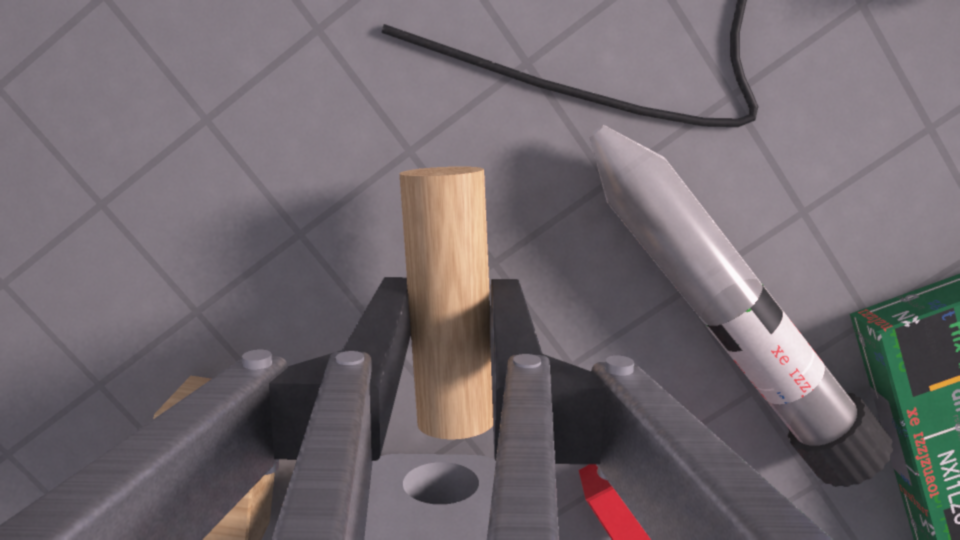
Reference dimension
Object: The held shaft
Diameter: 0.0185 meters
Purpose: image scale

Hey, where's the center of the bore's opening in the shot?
(441, 482)
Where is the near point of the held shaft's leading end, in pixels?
(456, 439)
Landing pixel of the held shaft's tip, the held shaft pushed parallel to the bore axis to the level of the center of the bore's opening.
(455, 490)
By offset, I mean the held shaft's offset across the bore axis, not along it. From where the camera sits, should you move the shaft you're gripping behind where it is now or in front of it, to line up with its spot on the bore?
Behind
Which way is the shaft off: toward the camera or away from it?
Toward the camera, 3.6 mm.
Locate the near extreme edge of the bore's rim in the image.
(440, 504)
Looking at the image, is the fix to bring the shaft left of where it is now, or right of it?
The fix is to bring it left.
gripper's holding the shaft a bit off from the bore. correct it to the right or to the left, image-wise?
to the left
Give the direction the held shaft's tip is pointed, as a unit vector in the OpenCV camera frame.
[0.05, 0.97, 0.24]
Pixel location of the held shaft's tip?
(456, 421)
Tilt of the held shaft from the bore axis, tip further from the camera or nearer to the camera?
nearer
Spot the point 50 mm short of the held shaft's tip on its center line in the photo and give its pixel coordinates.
(444, 213)
